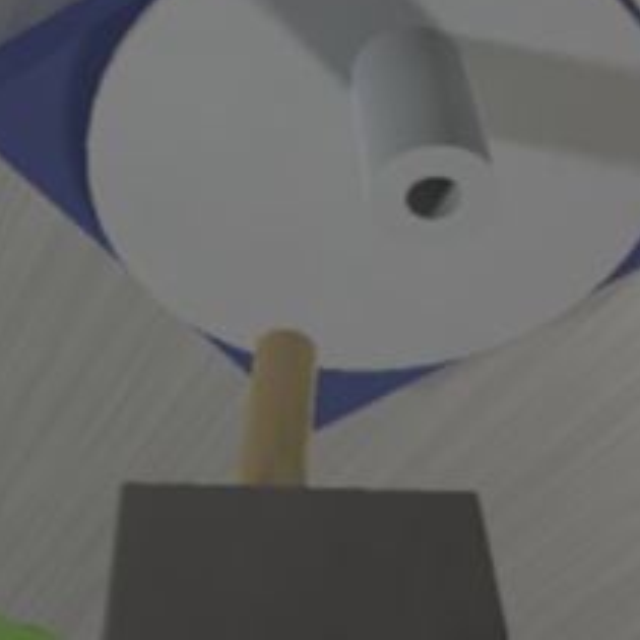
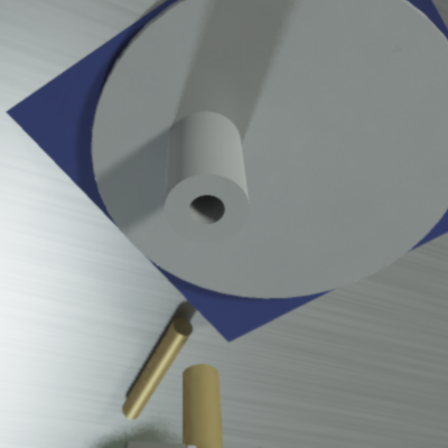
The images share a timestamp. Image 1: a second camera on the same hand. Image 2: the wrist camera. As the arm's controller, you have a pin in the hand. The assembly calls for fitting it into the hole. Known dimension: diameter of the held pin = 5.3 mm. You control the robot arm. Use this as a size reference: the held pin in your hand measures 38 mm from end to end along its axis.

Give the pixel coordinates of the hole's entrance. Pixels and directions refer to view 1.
[433, 197]

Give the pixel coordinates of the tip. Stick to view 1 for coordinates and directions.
[286, 350]

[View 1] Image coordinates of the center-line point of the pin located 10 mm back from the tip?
[274, 460]

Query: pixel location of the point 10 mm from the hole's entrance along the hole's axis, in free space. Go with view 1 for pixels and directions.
[449, 275]

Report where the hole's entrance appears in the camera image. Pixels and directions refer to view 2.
[206, 209]

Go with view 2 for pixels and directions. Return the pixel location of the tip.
[200, 374]

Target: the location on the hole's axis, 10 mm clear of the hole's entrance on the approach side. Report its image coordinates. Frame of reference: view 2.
[208, 252]

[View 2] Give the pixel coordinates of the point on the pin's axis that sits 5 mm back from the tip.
[201, 408]

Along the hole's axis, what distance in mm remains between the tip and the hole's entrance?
18.7 mm

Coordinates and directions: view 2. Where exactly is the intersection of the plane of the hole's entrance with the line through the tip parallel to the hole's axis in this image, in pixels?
[199, 282]

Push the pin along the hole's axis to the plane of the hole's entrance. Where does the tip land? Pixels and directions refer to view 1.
[282, 193]

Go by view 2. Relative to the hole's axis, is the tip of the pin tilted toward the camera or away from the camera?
toward

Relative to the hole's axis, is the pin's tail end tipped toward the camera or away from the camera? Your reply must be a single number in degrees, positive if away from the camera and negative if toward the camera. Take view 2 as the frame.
7

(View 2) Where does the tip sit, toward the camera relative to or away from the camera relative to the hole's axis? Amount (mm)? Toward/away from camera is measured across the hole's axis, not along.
15.1 mm away

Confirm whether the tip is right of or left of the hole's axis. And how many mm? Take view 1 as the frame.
15.0 mm left
